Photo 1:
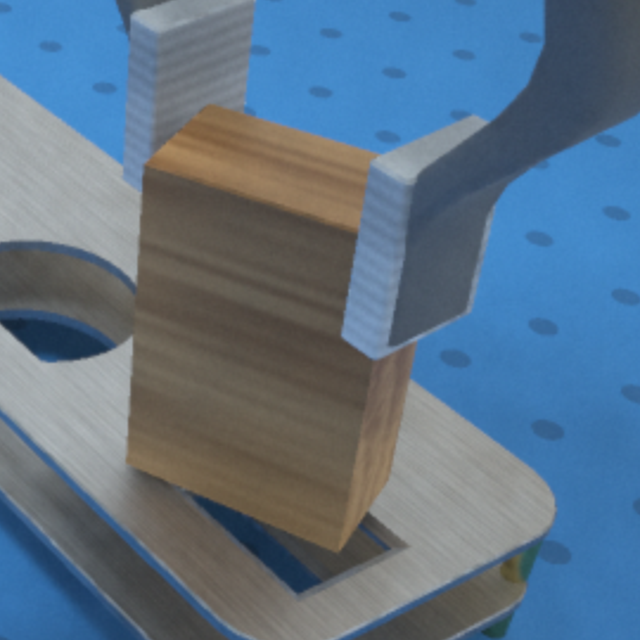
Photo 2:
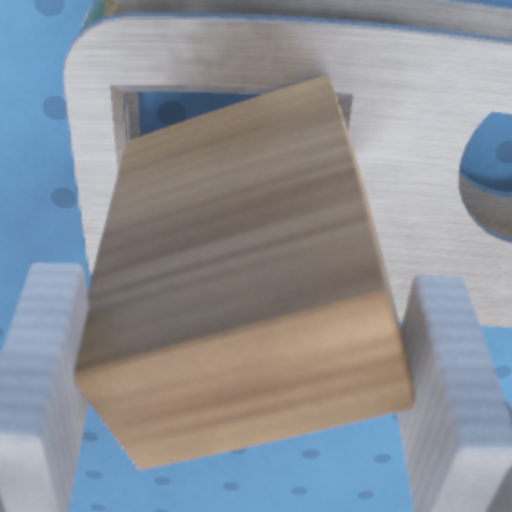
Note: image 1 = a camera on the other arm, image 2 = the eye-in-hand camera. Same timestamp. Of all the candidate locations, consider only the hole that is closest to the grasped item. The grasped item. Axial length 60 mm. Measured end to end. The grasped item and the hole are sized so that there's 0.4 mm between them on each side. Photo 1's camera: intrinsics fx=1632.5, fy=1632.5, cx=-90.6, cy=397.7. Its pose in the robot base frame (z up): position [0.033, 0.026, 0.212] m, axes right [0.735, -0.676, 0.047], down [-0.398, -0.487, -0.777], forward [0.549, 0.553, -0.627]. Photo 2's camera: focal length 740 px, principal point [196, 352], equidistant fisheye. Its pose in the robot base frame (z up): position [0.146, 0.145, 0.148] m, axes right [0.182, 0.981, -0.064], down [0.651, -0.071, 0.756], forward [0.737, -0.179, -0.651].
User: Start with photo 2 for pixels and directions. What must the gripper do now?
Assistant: Tilt the grasped item's rear end 5° farther from the camera, pivoting on its leading end. Roll it 22° clockwise, as seen from its rear end. Shift the grasped item 3 mm left. Then guide it straight in.

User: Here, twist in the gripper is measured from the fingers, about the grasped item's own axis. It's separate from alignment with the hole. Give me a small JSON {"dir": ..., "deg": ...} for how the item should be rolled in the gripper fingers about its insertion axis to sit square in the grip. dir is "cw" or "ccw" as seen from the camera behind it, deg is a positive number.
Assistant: {"dir": "cw", "deg": 22}

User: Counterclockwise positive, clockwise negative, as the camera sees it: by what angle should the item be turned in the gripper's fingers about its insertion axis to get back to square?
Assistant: -22°
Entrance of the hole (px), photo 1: [264, 494]
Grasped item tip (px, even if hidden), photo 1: [255, 473]
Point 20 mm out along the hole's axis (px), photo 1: [287, 401]
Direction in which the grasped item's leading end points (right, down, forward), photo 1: [0.04, 0.76, 0.65]
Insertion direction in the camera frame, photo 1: [-0.05, 0.78, 0.63]
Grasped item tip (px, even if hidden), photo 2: [244, 152]
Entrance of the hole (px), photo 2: [229, 144]
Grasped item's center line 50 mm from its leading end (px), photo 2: [246, 335]
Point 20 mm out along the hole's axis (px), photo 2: [226, 209]
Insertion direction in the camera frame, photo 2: [0.06, -0.76, 0.65]
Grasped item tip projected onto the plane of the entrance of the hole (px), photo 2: [244, 144]
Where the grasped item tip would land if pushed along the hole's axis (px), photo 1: [252, 485]
